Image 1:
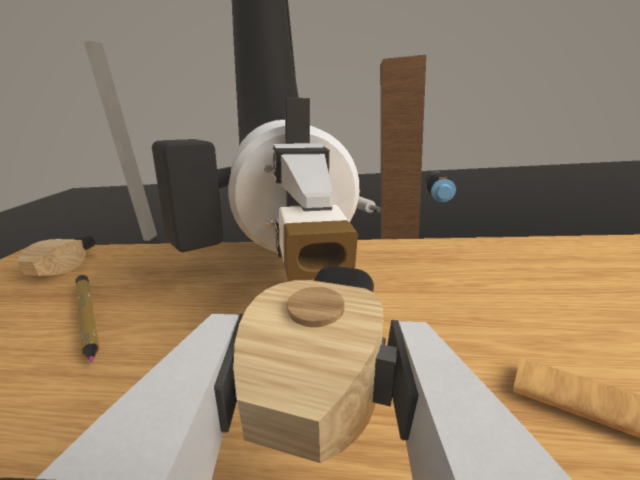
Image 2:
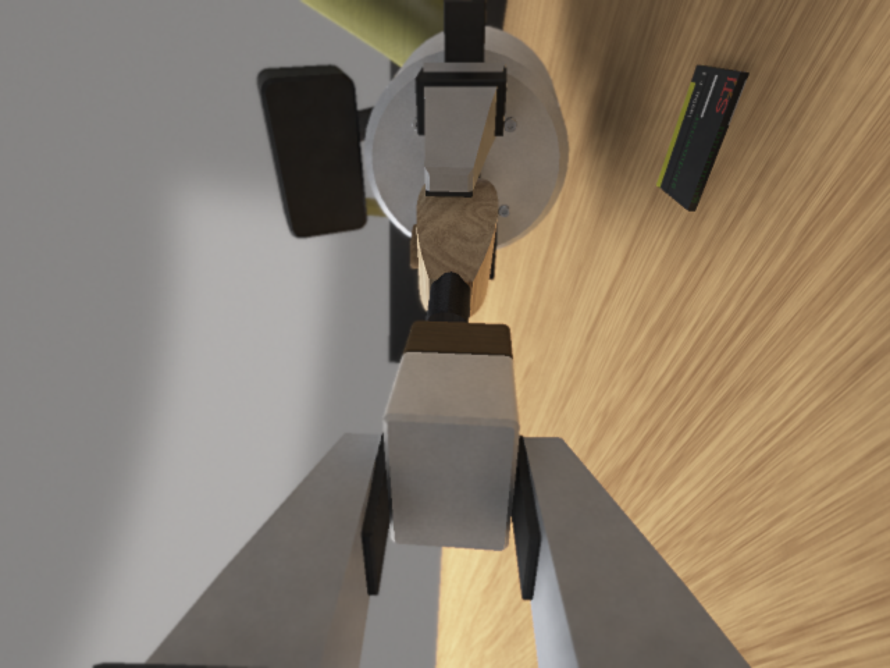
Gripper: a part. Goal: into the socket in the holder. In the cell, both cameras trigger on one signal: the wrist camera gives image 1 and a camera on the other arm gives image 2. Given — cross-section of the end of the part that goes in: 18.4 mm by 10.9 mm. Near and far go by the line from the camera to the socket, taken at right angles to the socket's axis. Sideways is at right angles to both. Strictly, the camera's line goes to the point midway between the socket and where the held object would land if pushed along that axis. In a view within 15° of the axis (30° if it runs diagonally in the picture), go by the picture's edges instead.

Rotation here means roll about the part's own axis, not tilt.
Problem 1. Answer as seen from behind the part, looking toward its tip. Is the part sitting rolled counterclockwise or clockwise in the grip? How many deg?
Counterclockwise, 3°
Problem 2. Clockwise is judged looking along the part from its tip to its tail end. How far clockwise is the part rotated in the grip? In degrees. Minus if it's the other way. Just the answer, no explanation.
3
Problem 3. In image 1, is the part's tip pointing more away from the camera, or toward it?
Away
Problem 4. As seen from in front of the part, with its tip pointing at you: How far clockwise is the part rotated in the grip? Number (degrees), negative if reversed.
3
